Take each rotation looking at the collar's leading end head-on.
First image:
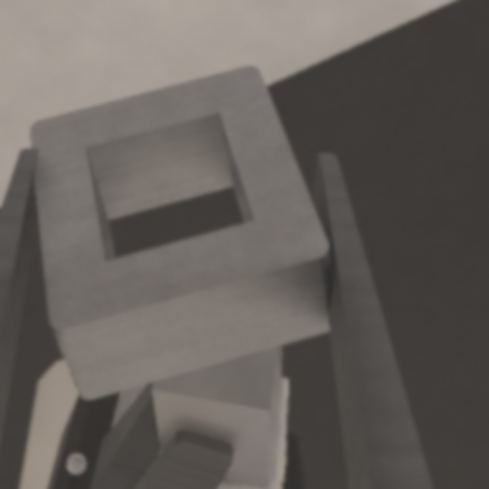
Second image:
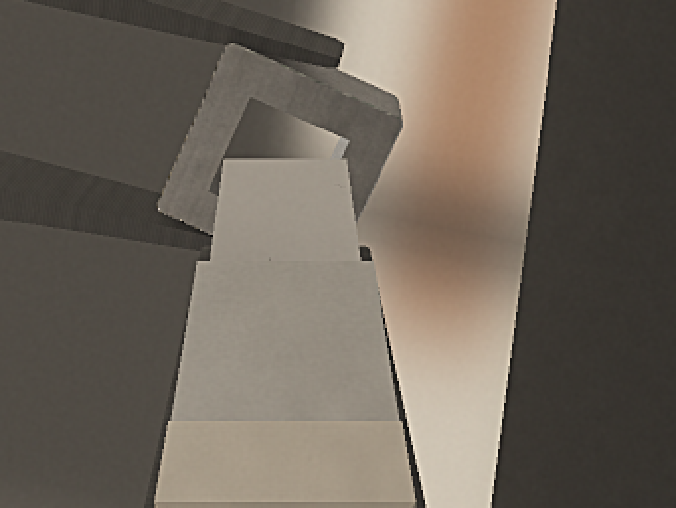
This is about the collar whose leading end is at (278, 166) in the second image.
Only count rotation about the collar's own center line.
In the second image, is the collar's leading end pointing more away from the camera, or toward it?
toward
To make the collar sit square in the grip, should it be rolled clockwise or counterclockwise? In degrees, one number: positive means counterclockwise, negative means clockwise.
12.5
